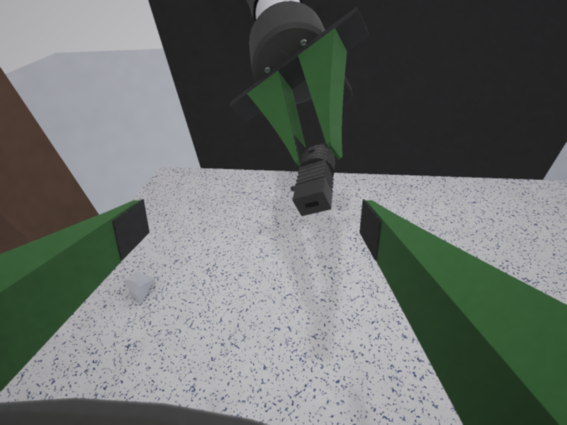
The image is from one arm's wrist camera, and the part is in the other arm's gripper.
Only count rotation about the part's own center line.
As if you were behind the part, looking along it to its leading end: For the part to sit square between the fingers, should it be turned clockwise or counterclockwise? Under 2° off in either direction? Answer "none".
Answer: clockwise

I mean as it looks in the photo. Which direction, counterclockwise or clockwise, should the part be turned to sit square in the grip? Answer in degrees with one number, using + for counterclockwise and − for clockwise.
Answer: 9.3

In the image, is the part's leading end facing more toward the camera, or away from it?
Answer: toward
